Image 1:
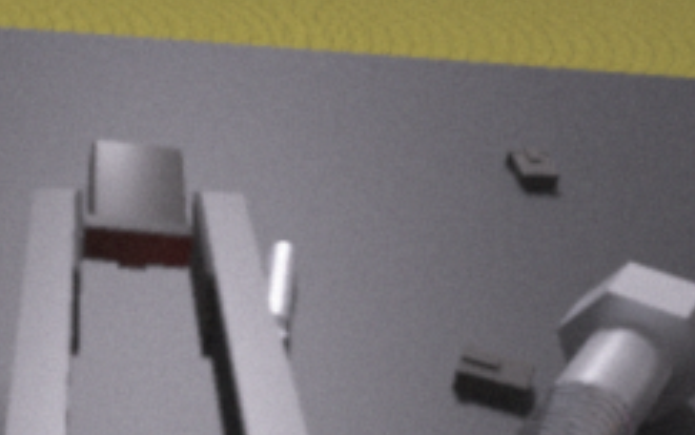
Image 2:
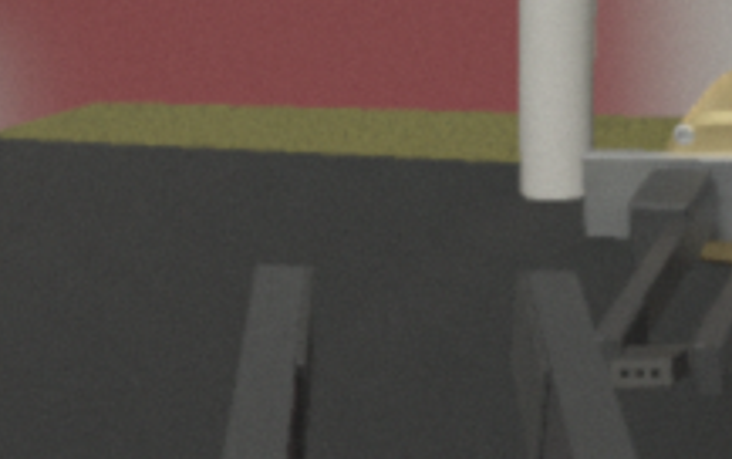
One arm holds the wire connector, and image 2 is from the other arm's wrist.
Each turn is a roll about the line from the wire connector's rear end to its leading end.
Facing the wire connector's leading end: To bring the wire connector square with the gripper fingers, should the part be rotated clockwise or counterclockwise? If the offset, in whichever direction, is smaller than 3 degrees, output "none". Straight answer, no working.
clockwise
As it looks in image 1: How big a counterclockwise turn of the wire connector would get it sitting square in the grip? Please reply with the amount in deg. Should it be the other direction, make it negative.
+6
